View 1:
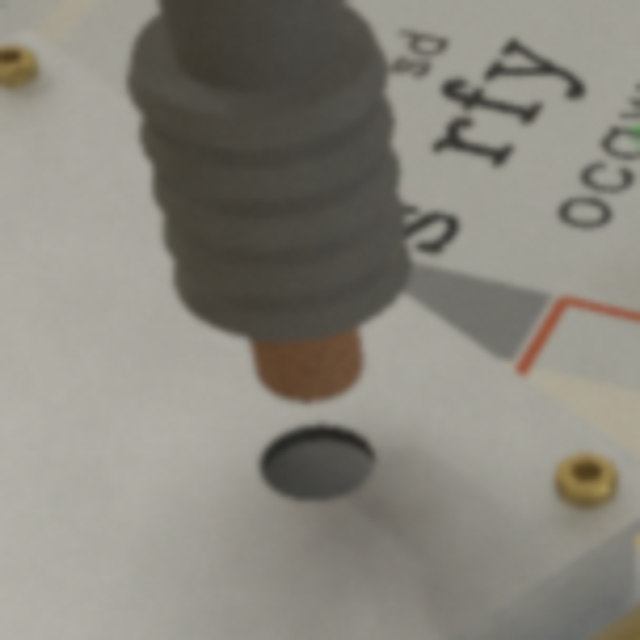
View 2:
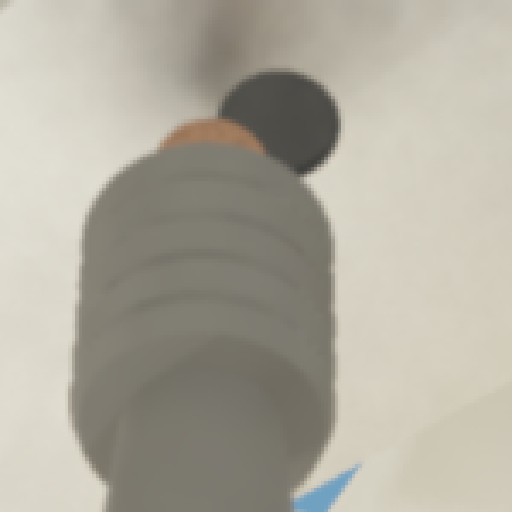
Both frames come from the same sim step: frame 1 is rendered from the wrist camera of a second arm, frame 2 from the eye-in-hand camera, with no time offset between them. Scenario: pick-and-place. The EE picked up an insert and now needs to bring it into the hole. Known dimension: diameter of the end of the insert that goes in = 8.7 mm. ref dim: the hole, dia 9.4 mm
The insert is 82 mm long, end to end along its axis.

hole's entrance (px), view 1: (317, 462)
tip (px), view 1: (310, 369)
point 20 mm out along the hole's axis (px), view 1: (279, 243)
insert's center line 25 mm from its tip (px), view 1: (258, 71)
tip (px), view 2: (210, 169)
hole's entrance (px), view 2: (278, 128)
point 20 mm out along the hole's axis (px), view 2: (278, 312)
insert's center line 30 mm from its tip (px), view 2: (200, 468)
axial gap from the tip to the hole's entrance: 5.1 mm
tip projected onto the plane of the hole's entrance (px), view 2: (211, 124)
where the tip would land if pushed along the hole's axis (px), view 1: (319, 421)

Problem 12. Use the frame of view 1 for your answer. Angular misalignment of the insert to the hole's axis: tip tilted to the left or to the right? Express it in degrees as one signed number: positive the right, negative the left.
0.3

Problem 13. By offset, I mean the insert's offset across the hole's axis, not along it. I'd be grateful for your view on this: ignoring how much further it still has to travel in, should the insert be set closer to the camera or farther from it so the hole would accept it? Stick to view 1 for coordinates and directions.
closer

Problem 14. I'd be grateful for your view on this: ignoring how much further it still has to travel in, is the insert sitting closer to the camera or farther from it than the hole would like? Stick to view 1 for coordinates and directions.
farther

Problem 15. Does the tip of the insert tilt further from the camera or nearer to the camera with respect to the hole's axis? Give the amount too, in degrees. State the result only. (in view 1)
nearer, 0.2°
